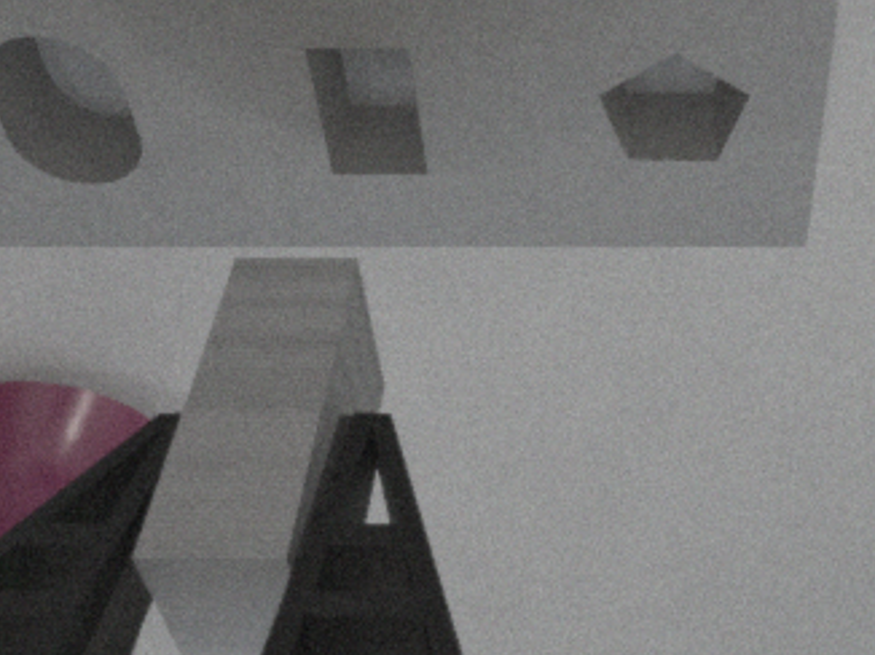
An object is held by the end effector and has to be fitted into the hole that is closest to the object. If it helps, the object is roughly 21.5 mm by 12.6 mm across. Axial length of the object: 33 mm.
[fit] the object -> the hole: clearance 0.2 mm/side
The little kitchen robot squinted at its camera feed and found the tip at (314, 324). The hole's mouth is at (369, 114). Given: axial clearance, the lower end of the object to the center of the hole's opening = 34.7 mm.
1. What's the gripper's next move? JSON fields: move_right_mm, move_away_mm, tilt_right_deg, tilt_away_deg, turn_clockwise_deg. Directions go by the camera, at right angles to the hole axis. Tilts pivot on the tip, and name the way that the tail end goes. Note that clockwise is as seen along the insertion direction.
{"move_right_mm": 0.0, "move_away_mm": 0.1, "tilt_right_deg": 0, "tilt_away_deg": 0, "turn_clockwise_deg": 0}
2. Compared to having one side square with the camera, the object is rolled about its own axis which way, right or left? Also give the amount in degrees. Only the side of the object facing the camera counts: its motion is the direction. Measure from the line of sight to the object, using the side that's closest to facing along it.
left, 19 degrees
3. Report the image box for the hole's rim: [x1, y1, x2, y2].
[304, 48, 427, 174]
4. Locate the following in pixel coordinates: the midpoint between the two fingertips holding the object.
(278, 432)
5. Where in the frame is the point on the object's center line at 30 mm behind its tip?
(243, 593)
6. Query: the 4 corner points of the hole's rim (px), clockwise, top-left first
(304, 48), (409, 48), (427, 174), (332, 174)
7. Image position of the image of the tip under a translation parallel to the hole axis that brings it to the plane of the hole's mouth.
(368, 113)
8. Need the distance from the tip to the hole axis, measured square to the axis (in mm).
0.1 mm
